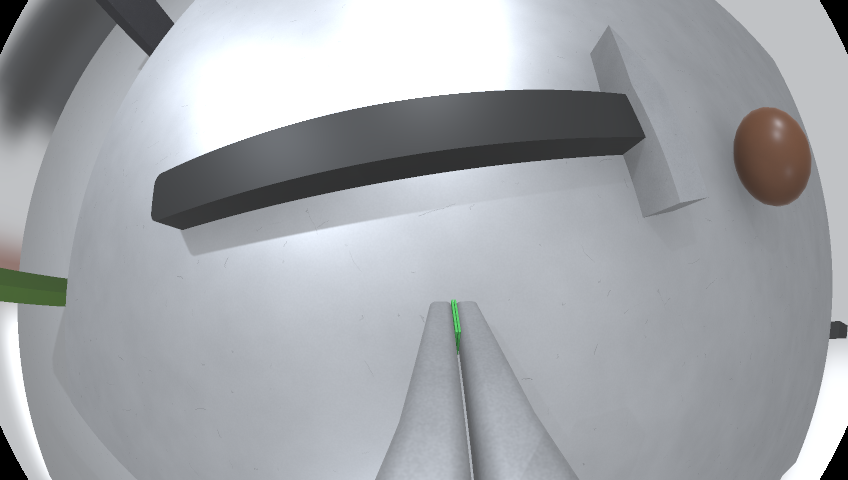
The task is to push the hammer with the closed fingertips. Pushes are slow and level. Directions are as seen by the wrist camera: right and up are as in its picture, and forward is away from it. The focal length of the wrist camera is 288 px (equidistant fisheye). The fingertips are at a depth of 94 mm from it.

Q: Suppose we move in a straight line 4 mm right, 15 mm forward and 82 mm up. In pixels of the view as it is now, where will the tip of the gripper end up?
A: [456, 97]

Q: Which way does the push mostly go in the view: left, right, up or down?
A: up

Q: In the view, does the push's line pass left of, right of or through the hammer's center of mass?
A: Left of it

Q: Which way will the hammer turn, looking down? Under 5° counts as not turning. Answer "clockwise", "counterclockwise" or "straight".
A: clockwise

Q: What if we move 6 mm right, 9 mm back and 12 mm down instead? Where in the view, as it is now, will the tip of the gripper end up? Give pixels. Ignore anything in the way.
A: [473, 354]

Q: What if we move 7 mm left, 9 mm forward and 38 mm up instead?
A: [430, 199]
